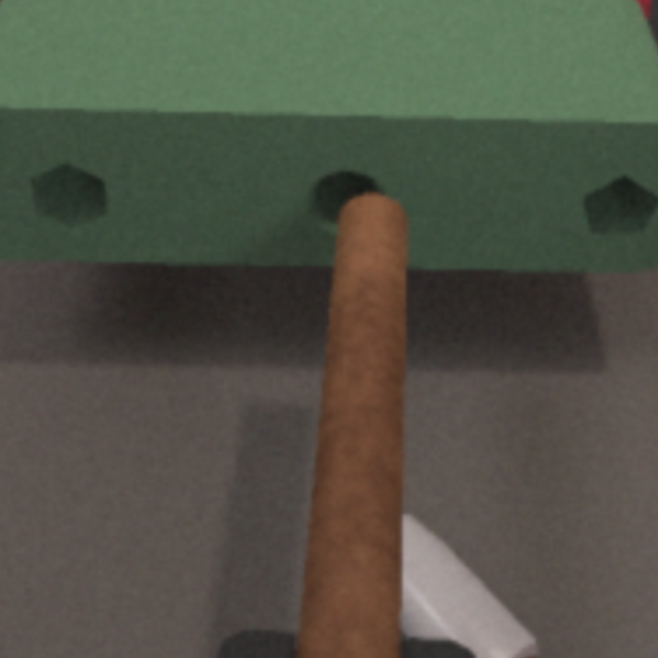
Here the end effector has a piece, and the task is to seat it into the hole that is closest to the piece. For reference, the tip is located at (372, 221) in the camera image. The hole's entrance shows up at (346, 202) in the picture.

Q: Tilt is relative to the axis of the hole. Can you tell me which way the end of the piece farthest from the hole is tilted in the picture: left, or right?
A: Left
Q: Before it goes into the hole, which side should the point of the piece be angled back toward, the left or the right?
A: It should be angled back toward the left.
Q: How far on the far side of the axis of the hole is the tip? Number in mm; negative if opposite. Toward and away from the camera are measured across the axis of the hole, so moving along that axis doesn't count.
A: -3
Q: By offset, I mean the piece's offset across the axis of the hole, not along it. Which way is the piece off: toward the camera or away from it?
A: Toward the camera, 3 mm.
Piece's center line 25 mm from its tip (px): (364, 371)
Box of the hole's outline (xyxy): [312, 175, 379, 229]
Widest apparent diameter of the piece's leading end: 69 px
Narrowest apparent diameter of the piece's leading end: 53 px
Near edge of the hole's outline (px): (347, 175)
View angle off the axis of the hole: 40.6°
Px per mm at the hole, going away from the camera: 5.5
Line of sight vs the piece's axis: 42.1°
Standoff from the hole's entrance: 7 mm
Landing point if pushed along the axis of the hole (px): (373, 189)
